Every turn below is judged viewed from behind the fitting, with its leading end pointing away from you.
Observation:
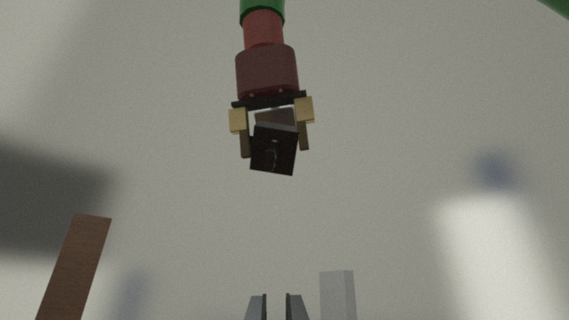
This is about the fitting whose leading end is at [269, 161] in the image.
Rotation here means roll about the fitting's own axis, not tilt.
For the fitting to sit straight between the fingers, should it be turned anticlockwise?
No
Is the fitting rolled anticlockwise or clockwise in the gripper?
Anticlockwise
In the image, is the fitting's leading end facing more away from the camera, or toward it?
Toward
